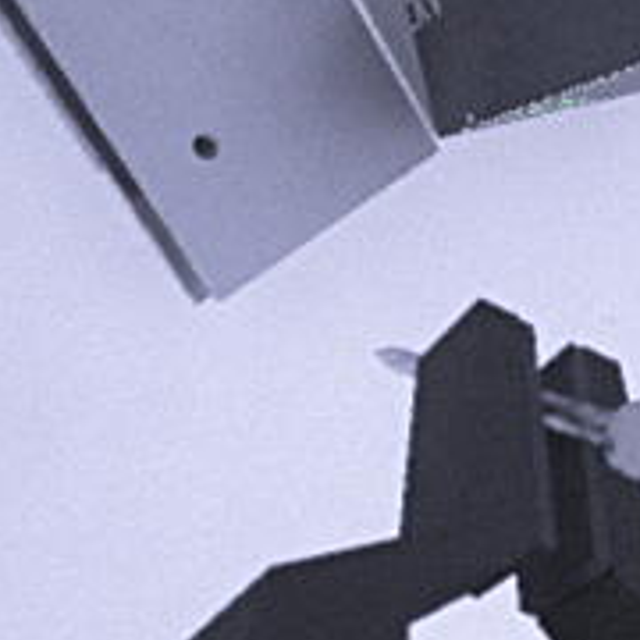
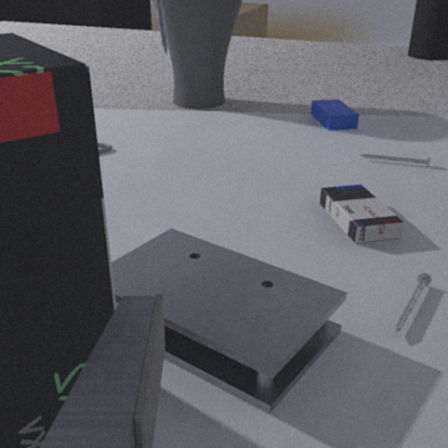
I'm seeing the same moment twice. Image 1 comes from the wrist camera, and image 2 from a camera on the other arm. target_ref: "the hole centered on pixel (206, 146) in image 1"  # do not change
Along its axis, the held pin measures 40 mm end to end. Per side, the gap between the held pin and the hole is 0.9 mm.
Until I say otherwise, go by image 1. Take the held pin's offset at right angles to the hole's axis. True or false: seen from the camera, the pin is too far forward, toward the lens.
True

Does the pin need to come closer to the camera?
No.

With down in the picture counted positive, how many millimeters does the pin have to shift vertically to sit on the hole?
-30 mm

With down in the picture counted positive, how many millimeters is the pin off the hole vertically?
30 mm

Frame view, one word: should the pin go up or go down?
up

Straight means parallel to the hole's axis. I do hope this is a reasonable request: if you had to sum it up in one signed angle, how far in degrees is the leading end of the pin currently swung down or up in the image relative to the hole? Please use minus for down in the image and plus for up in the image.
+9°
